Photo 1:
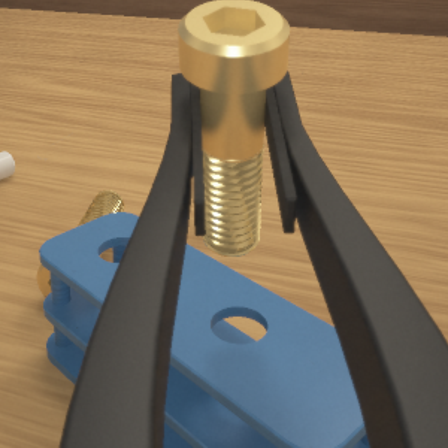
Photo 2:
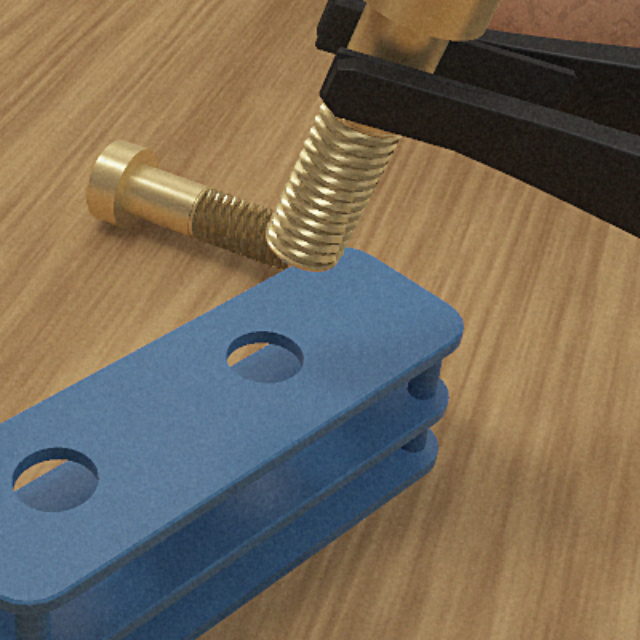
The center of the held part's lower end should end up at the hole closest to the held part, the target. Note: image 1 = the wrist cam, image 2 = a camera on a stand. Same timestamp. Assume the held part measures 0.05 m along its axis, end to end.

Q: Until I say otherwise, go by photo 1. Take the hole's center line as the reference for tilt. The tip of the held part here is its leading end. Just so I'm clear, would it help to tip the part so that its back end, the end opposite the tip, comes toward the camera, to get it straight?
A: No

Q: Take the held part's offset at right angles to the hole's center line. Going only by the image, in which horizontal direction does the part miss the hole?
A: Leftward

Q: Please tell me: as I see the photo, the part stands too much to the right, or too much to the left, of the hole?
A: Too much to the left

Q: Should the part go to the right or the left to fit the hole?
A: It should go to the right.

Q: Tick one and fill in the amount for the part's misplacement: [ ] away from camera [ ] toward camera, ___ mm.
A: Toward camera, 4 mm
